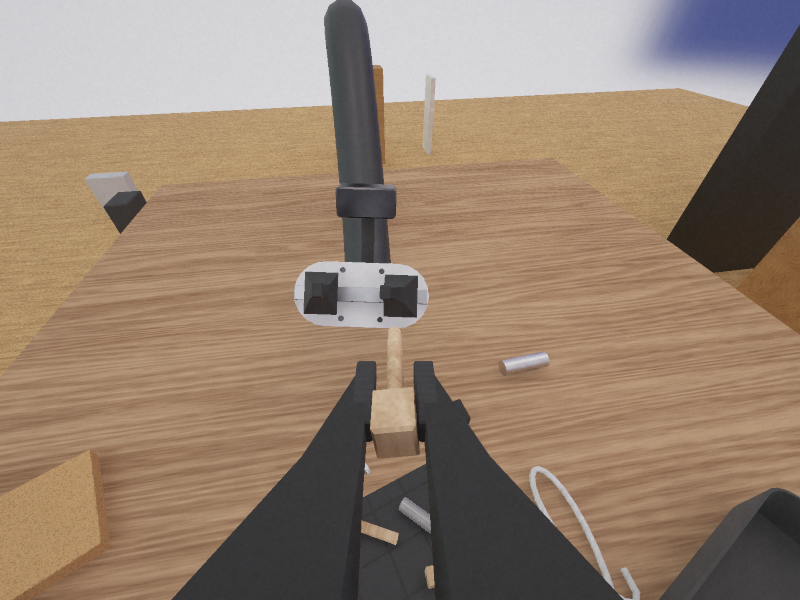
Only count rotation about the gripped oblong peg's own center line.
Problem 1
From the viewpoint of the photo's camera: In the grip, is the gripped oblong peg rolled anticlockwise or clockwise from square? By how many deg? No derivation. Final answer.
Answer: 7° anticlockwise
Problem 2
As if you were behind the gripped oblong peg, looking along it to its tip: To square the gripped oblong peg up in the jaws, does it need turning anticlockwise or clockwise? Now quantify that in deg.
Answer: 7° clockwise
